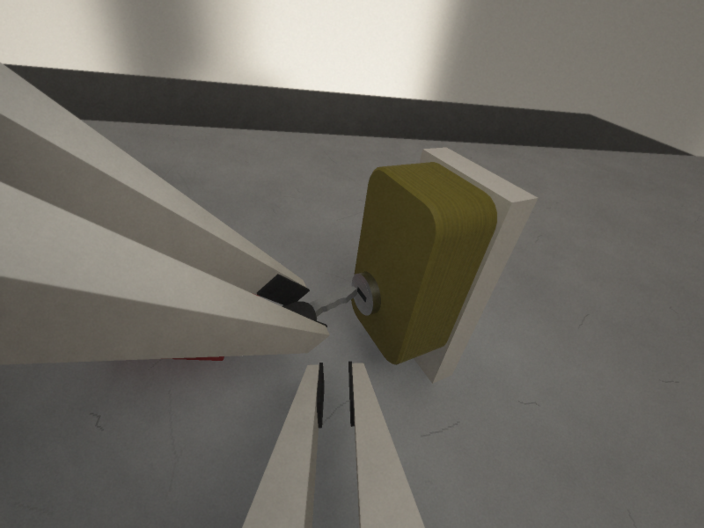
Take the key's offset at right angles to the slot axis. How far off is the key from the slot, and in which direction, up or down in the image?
2.6 mm up
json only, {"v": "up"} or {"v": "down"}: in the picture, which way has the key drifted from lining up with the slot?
{"v": "up"}
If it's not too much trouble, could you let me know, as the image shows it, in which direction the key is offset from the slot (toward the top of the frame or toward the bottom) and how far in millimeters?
Toward the top of the frame, 2.6 mm
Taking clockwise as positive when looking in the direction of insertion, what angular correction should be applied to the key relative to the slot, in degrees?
13.3°
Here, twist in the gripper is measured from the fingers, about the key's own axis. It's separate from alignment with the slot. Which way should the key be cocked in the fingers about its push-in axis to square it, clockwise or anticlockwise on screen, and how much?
clockwise, 21.6°
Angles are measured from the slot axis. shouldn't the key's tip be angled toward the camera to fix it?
no
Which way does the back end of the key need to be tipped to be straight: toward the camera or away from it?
The back end needs to be tipped toward the camera.
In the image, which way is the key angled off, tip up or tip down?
Tip up
